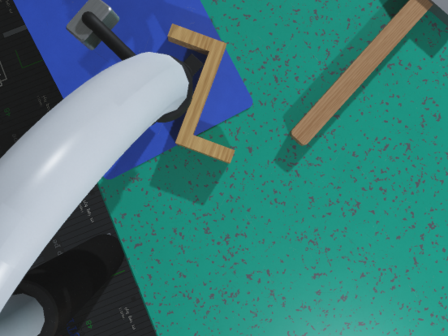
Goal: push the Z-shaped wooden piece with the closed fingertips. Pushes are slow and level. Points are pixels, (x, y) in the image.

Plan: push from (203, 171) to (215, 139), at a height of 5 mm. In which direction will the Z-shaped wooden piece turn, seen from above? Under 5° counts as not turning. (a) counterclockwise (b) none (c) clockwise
a
